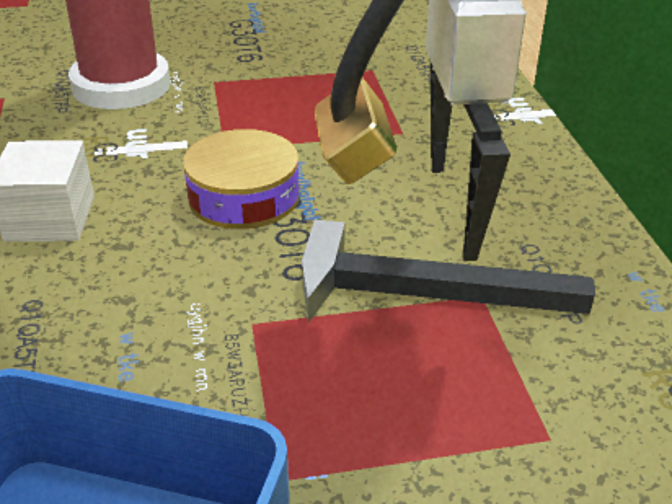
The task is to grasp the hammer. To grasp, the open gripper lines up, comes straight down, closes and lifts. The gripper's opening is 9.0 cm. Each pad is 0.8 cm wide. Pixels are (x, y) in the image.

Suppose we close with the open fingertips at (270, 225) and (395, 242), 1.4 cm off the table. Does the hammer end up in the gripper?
Yes.
